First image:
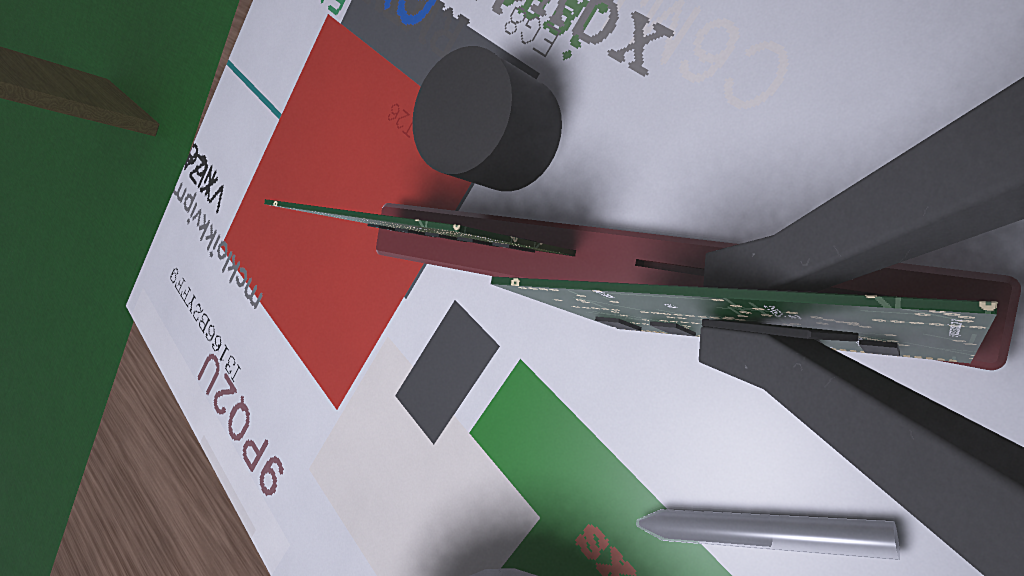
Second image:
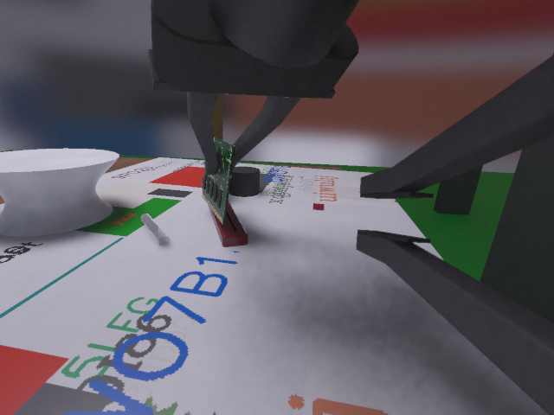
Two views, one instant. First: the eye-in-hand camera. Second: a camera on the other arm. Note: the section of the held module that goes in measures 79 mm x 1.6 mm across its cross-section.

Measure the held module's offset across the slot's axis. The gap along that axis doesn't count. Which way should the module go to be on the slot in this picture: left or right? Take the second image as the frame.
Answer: right

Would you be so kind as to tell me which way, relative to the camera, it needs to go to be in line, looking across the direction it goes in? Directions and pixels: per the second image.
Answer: Away from the camera

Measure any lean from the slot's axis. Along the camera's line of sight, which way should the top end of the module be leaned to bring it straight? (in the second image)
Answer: Toward the camera

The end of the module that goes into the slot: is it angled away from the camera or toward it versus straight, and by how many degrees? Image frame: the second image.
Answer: Toward the camera, 2°

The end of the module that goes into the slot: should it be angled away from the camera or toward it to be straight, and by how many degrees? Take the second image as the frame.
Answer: Away from the camera, 2°

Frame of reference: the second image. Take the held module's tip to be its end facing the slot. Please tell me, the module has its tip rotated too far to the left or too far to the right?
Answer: Too far to the left.

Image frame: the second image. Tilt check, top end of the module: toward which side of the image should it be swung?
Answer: Left

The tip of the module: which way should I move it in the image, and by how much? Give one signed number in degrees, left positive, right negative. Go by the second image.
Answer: -8°
